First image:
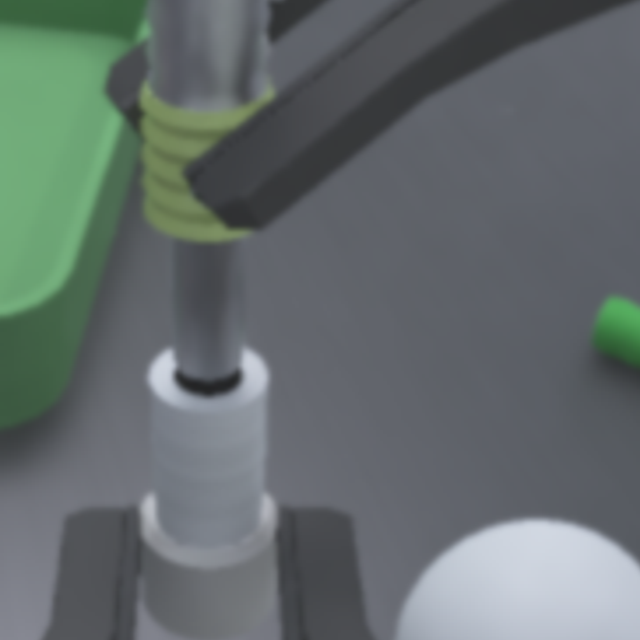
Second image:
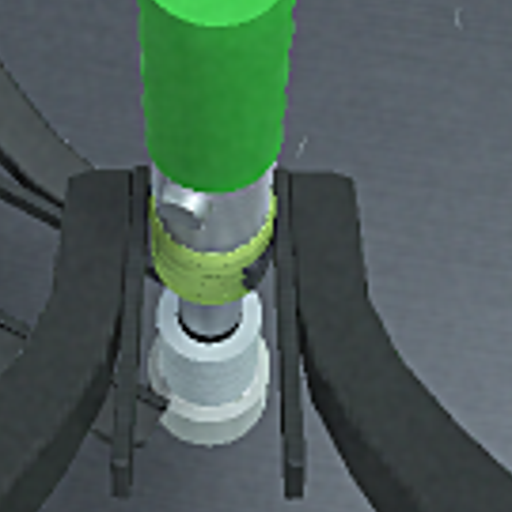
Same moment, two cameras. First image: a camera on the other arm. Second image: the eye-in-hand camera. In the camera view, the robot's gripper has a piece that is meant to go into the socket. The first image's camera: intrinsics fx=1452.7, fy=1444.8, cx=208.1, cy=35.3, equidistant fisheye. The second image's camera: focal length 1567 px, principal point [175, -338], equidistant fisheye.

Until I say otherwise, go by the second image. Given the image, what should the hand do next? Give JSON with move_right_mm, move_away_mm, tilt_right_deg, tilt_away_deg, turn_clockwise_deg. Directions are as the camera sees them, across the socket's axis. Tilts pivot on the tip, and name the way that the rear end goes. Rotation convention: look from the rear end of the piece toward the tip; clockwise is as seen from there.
{"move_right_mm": -0.1, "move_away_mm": 0.0, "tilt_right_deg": 0, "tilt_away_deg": 0, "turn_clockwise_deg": 0}

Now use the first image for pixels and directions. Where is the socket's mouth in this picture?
[208, 375]

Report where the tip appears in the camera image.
[208, 358]

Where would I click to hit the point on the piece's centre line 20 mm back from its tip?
[207, 166]

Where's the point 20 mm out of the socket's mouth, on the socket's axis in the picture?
[208, 186]

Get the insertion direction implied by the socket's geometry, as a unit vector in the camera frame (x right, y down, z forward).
[0.00, 0.91, 0.42]

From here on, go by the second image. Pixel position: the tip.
[210, 308]

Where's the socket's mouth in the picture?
[209, 313]

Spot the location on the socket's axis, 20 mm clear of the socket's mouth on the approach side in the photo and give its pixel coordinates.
[210, 243]

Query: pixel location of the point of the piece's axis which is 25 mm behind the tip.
[212, 214]

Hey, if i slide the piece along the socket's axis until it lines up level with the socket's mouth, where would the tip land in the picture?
[210, 314]

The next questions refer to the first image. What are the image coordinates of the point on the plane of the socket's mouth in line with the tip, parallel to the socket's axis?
[208, 374]
